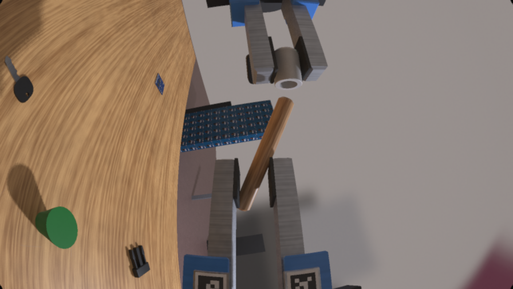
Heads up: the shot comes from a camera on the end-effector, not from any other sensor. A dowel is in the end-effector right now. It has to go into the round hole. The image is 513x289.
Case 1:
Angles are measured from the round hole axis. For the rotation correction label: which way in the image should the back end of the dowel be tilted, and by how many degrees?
Right, 25°
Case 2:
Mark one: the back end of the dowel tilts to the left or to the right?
left
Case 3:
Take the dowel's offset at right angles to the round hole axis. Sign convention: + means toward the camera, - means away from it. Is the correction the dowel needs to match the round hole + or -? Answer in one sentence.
The correction is +.
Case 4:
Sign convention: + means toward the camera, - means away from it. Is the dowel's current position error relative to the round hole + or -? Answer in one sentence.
The error is -.
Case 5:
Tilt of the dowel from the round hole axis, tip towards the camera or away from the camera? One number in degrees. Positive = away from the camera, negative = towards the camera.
-4
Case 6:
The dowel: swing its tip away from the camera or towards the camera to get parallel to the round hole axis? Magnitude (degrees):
Away, 4°
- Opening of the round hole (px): (288, 84)
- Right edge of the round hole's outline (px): (297, 84)
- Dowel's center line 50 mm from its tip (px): (258, 167)
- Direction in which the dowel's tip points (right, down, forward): [0.38, -0.92, -0.05]
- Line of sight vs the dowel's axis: 76°
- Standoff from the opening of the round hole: 9 mm
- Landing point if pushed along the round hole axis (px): (286, 87)
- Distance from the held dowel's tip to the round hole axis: 4 mm
